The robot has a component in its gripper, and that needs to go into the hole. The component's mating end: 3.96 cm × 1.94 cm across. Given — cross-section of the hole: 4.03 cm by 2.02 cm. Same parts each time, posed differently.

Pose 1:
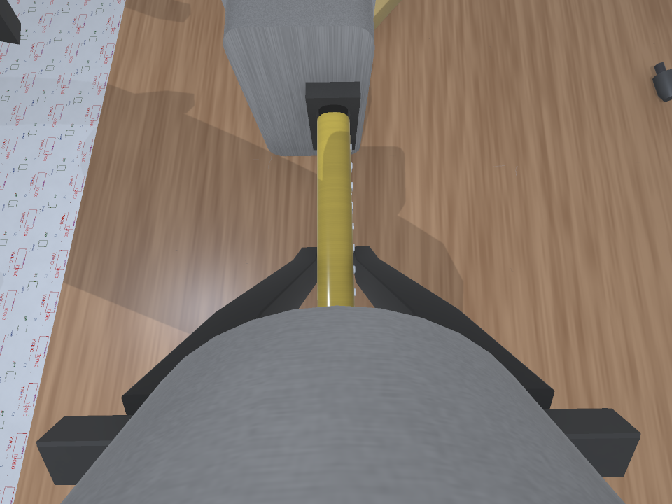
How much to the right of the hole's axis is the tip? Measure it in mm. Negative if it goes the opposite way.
0.0
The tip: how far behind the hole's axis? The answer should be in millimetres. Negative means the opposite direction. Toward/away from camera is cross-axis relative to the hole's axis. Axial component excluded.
0.0
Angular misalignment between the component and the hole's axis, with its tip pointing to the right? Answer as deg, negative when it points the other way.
0
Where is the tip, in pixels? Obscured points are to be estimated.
(333, 133)
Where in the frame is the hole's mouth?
(333, 127)
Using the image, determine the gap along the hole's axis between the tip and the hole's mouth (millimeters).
4.3 mm

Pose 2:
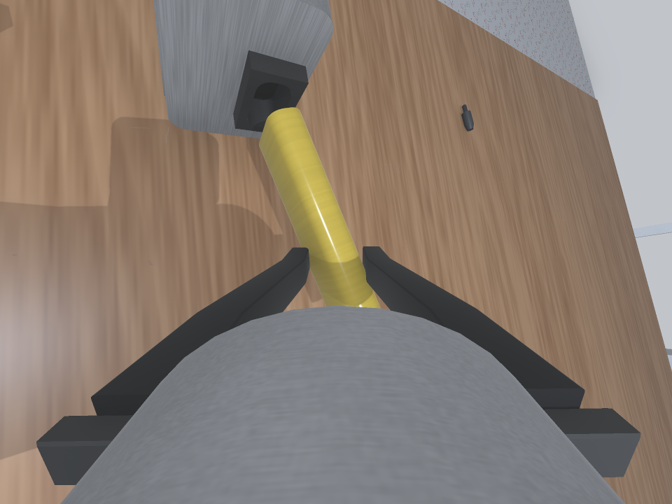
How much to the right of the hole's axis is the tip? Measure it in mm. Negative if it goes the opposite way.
3.7
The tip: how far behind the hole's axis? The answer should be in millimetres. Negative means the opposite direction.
-4.7
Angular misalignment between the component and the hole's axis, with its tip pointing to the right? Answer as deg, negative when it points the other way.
-14
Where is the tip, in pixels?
(278, 129)
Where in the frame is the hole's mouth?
(268, 107)
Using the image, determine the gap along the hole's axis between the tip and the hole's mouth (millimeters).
16.9 mm

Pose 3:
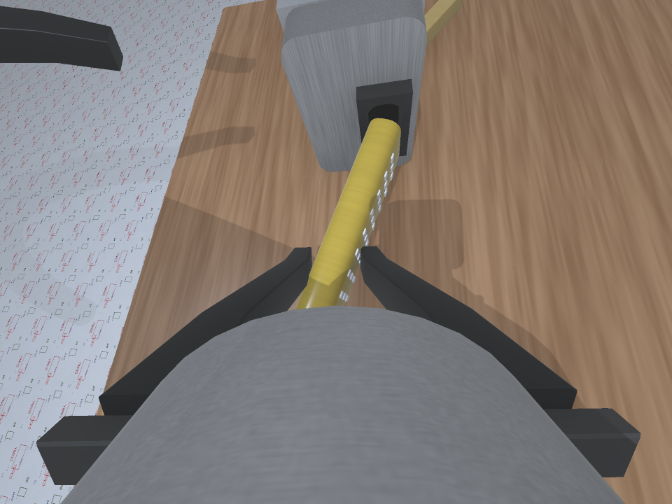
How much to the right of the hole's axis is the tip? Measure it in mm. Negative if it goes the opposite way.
0.2
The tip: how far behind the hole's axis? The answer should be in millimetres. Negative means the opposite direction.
3.2
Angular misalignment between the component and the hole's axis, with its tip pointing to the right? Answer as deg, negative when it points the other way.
21
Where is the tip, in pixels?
(385, 141)
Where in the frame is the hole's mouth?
(384, 131)
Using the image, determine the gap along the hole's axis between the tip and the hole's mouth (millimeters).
5.1 mm
